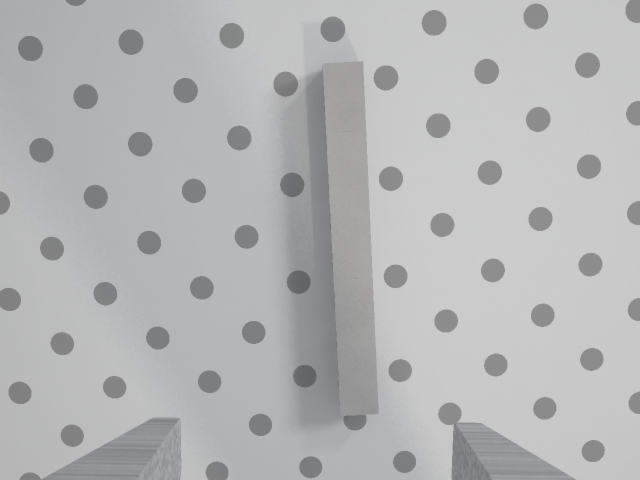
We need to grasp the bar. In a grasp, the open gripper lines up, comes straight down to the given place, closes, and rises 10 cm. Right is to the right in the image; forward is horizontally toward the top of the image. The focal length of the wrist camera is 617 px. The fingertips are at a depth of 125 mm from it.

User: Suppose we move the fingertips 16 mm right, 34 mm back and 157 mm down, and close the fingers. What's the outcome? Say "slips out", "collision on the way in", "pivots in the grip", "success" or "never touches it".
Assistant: success

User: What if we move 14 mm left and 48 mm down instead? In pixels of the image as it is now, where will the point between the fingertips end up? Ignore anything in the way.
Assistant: [267, 373]

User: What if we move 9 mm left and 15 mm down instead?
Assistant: [277, 419]

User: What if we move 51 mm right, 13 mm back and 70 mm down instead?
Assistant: [478, 391]

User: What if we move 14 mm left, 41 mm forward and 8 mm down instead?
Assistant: [250, 245]
